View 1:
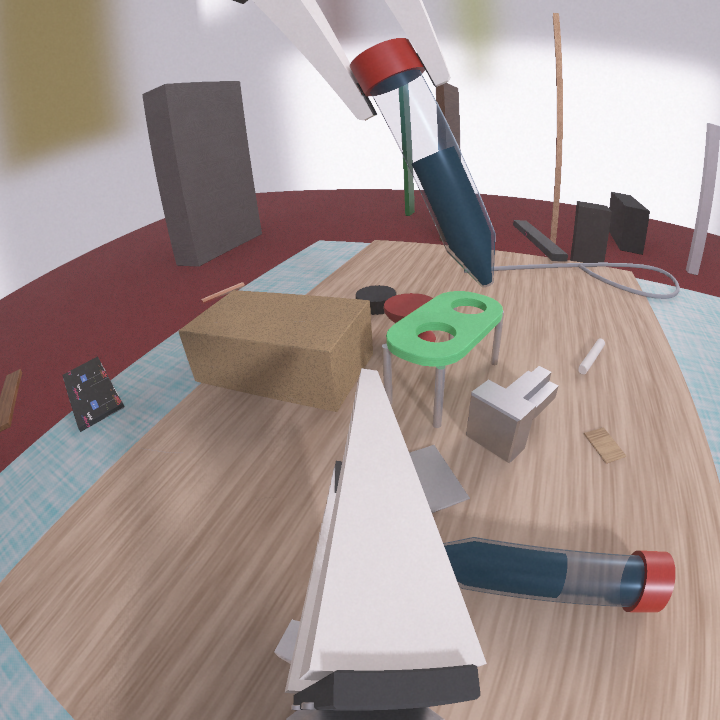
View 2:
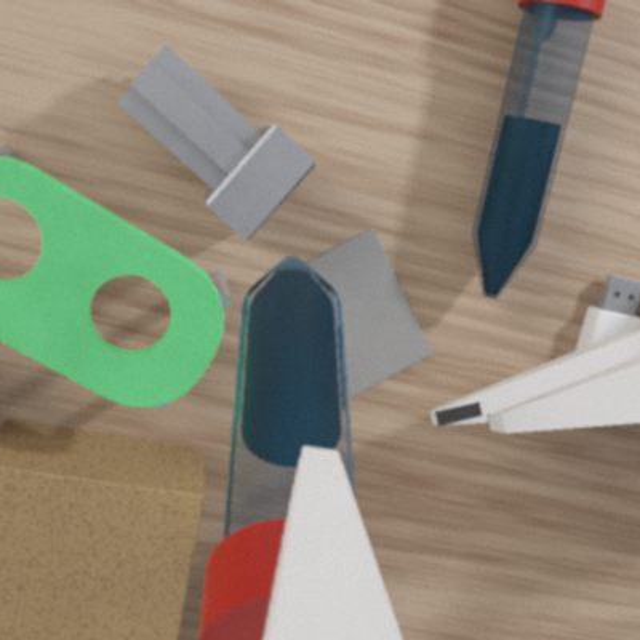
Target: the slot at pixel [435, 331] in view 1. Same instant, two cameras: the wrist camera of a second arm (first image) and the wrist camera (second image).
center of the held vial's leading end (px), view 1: [487, 284]
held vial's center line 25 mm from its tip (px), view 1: [465, 227]
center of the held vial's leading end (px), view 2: [291, 265]
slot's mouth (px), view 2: [130, 315]
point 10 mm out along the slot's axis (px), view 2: [127, 322]
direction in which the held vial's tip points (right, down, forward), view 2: [0.00, -0.63, 0.78]
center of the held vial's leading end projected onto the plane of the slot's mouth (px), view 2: [273, 241]
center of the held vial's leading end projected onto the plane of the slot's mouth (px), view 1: [478, 375]
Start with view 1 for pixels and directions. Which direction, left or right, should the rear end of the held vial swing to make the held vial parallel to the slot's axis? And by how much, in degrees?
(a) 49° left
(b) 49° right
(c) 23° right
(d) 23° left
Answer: c
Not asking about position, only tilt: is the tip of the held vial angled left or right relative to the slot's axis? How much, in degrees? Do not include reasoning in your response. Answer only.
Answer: 23° right
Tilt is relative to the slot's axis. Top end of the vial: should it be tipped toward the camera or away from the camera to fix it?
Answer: toward
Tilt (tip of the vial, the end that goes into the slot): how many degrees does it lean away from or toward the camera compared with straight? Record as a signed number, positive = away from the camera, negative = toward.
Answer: -5°
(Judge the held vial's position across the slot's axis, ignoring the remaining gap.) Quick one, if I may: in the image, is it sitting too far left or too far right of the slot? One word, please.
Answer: right
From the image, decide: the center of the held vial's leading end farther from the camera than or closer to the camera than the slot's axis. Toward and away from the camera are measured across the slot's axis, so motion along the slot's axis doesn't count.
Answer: closer
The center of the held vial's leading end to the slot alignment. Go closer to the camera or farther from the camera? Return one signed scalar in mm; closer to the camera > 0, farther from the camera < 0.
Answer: -37.9
